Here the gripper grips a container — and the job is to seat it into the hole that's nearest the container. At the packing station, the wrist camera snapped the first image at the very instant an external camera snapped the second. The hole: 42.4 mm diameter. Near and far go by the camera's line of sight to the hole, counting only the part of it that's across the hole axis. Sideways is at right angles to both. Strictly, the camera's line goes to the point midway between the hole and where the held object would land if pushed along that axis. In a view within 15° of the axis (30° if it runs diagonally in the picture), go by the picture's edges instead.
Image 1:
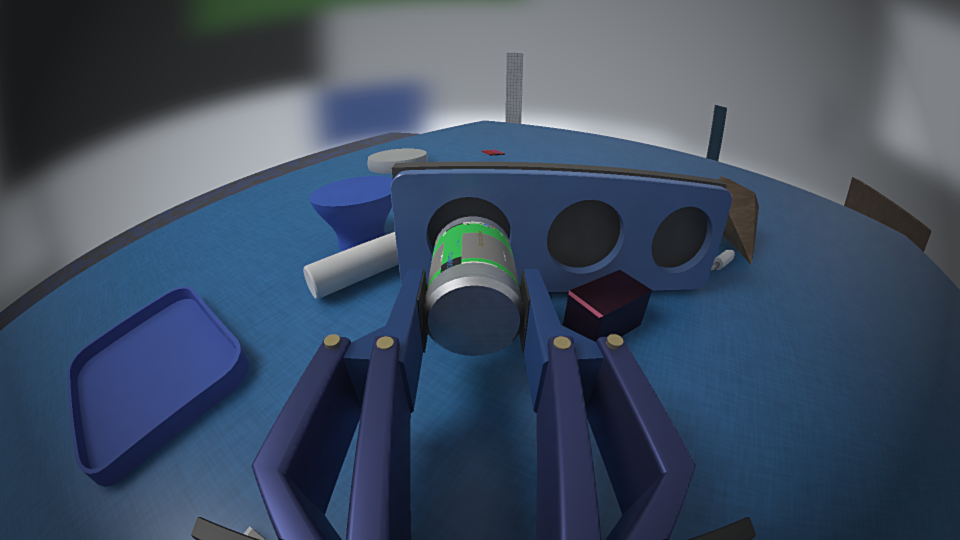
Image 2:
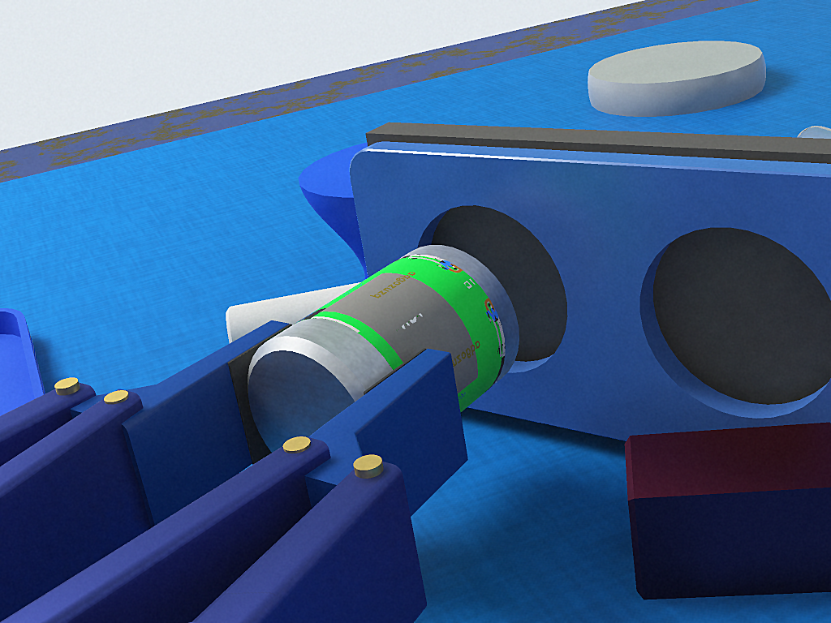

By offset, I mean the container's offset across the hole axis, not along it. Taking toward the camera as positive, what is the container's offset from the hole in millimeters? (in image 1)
1 mm
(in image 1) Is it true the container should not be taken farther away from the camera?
No
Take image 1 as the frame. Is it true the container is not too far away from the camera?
Yes
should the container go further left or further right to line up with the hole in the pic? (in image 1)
further left
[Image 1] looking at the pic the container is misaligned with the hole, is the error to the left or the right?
to the right
